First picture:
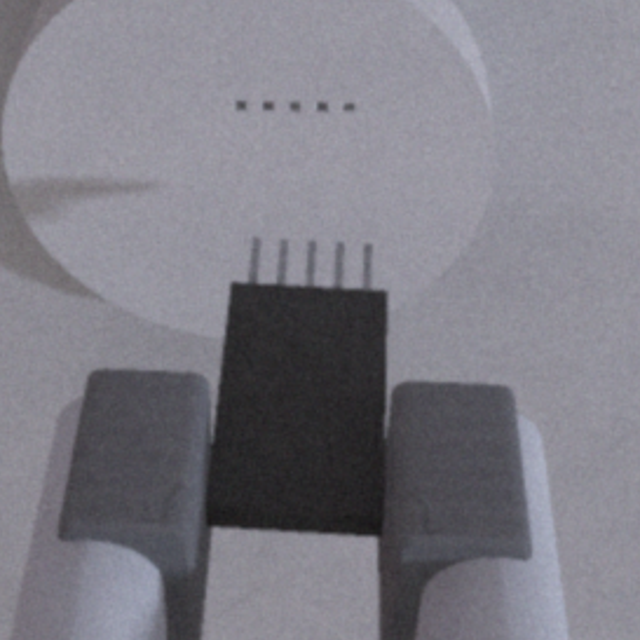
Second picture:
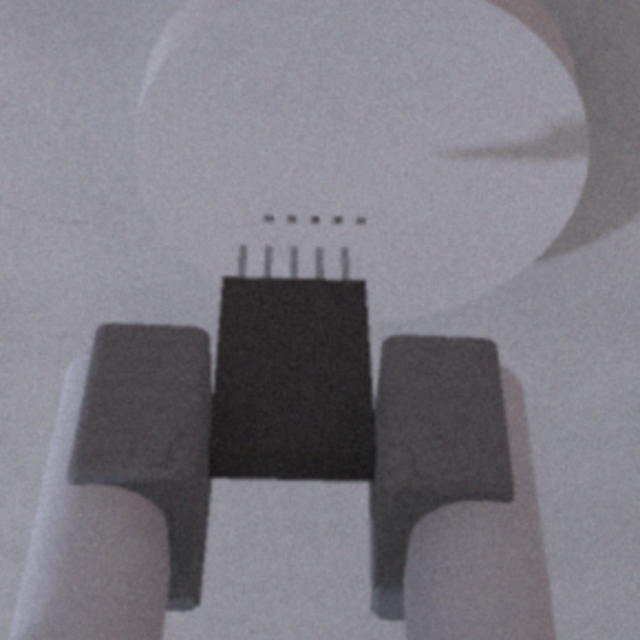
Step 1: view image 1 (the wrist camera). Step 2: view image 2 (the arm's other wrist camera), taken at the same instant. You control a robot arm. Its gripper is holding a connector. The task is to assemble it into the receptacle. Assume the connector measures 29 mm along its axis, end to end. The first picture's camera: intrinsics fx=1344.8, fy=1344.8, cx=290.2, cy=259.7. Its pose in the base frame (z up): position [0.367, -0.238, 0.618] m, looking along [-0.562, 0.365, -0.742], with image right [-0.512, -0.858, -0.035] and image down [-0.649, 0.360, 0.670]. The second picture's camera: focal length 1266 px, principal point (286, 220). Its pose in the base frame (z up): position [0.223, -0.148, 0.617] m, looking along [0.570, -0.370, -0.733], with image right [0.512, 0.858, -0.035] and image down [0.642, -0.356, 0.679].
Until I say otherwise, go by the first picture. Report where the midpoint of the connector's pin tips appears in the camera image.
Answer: (312, 243)

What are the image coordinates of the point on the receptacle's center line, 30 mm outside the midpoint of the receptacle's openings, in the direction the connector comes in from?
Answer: (281, 333)

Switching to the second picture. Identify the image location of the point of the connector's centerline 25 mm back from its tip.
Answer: (292, 431)

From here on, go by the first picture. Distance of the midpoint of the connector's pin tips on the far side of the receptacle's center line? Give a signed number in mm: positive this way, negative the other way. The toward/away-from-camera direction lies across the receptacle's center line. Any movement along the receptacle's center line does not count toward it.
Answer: 6.7

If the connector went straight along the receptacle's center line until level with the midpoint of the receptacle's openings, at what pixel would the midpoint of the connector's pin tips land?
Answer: (315, 164)

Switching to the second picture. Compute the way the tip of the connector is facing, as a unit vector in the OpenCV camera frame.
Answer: [0.01, -0.60, 0.80]

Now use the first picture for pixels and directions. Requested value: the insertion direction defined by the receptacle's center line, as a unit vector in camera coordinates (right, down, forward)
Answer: [0.03, -0.67, 0.74]

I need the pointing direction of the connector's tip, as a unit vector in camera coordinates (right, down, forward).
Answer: [0.06, -0.74, 0.66]

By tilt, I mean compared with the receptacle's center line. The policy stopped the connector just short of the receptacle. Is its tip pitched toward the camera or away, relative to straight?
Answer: Its tip is pitched toward the camera.

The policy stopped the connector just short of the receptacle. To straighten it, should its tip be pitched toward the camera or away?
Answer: Its tip should be pitched away from the camera.

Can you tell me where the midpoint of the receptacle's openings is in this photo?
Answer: (294, 107)

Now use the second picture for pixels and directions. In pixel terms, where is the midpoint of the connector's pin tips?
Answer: (294, 249)

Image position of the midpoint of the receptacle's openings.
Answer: (315, 220)

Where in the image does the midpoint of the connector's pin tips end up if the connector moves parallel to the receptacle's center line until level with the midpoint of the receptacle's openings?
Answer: (297, 173)

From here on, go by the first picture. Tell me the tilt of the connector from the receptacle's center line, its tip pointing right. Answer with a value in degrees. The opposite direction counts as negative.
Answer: 1

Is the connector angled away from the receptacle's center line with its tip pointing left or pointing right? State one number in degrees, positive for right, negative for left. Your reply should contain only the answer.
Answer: 1

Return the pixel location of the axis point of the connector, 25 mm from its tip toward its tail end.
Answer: (297, 476)

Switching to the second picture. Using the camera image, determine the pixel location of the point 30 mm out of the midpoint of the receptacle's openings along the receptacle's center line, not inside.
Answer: (309, 439)

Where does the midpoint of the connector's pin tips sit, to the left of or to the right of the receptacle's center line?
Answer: Left

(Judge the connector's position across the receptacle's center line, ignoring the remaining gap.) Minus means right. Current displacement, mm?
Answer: 2.1 mm

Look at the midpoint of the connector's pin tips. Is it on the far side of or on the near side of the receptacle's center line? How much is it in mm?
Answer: Near side, 6.7 mm
